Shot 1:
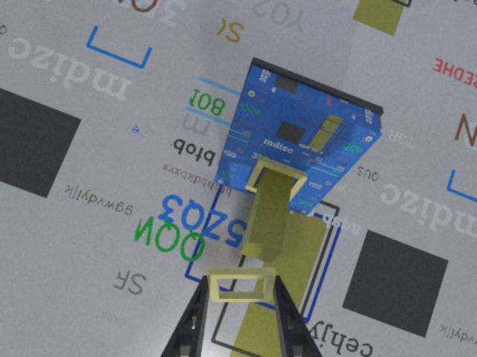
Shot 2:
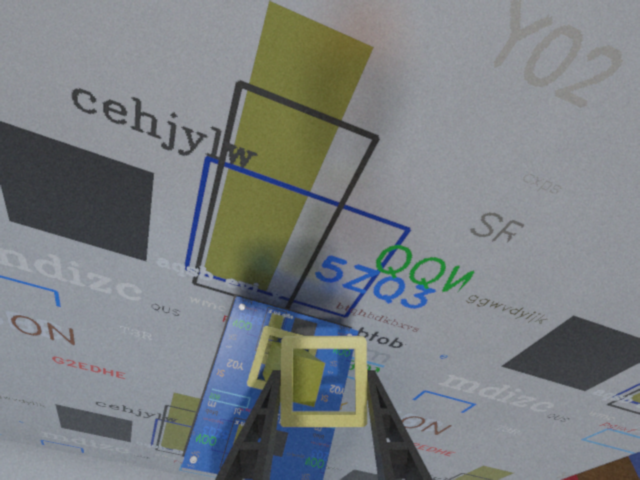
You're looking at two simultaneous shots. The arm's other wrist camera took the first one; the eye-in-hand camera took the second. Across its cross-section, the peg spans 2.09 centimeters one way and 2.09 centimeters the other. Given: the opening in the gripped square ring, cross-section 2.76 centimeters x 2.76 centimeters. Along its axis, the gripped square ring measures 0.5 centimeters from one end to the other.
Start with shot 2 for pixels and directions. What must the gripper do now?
Tilt the gripped square ring's tail end 14 degrees right and 4 degrees up in the image, pivoting on its leading end. Twist it 16 degrees clockwise, as seen from its tail end. Move the gripped square ring 0.74 cm left and 0.37 cm down in the image. Then slide it straight on.
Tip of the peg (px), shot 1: [260, 252]
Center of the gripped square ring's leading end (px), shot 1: [241, 281]
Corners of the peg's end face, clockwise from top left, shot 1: [249, 240], [281, 251], [269, 263], [240, 253]
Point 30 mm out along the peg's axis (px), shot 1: [249, 301]
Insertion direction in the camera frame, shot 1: [0.24, -0.72, 0.65]
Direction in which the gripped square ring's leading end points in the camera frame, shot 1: [0.00, -0.69, 0.72]
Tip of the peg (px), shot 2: [299, 379]
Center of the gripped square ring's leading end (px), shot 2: [323, 378]
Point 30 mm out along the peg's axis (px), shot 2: [312, 394]
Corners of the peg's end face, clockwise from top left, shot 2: [285, 352], [325, 363], [314, 407], [272, 397]
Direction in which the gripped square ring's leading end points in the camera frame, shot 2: [0.00, 0.12, 0.99]
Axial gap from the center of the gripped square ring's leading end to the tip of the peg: 1.91 cm
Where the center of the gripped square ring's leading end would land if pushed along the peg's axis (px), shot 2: [314, 371]
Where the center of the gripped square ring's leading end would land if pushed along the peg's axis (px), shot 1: [248, 252]
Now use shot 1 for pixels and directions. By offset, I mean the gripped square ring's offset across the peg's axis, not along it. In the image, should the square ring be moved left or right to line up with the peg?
Right
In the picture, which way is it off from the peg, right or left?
left
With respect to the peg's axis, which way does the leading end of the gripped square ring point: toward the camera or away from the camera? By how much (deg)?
Away, 5 degrees
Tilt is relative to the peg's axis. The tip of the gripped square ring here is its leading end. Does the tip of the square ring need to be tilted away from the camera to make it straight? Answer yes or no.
no
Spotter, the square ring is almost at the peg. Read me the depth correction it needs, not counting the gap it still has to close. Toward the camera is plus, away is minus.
+4.1 mm
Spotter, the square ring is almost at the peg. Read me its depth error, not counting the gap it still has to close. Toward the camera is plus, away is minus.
-4.1 mm
